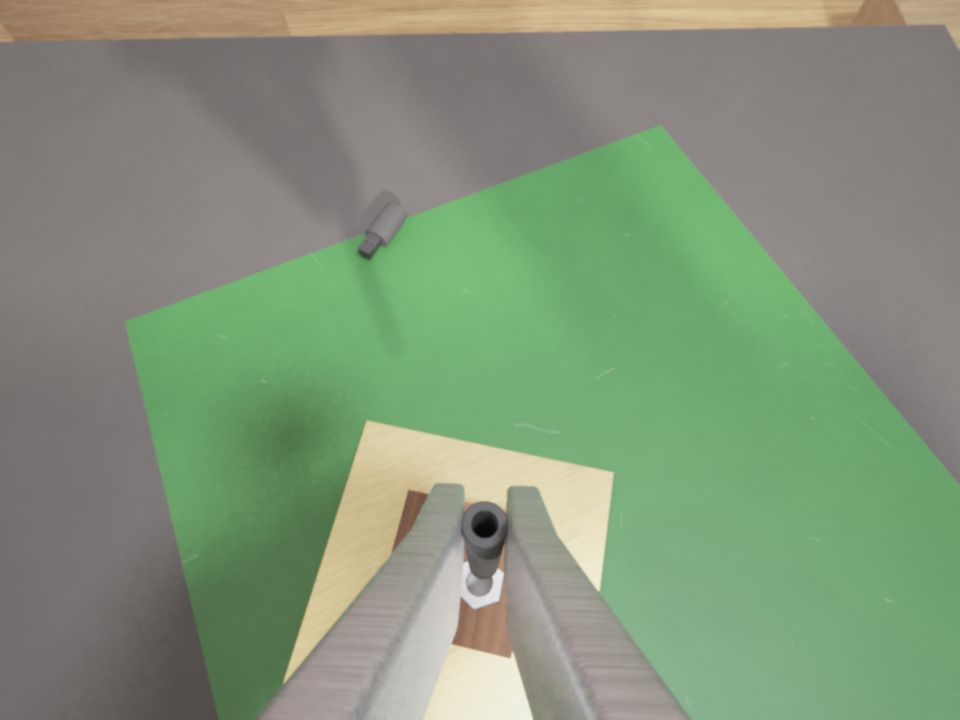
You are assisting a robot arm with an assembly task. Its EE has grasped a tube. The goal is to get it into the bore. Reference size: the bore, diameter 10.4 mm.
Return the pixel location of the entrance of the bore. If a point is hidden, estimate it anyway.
(479, 582)
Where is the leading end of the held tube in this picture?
(483, 563)
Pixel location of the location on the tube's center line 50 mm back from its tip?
(484, 540)
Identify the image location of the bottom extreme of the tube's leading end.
(483, 579)
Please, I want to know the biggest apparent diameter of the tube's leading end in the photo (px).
32 px
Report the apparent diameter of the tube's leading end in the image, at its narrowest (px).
30 px
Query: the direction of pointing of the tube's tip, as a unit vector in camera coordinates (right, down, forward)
[0.00, 0.43, 0.90]
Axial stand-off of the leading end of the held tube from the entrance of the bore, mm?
Can't tell exactly from nearly end-on: roughly 21 to 45 mm. A look from the side would help.
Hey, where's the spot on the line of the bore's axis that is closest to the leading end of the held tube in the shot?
(479, 572)
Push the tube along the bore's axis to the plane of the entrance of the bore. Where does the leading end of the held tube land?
(483, 574)
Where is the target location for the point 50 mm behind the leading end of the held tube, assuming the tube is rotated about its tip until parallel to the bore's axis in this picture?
(484, 539)
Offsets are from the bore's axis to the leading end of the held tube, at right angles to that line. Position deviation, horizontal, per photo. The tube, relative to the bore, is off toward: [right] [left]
Right
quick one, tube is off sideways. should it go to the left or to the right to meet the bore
to the left
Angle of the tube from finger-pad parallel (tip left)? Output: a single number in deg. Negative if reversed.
0
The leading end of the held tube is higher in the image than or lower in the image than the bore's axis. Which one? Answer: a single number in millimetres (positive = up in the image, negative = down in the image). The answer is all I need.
+2.8
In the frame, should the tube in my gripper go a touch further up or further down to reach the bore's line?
down
